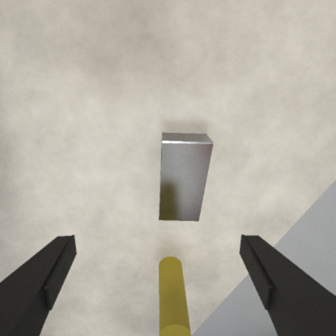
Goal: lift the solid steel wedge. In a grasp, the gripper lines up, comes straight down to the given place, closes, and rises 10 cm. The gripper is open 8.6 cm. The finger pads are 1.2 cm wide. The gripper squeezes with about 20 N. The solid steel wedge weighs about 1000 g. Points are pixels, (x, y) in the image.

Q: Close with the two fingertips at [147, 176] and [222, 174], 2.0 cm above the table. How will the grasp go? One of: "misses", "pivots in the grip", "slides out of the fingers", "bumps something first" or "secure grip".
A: secure grip
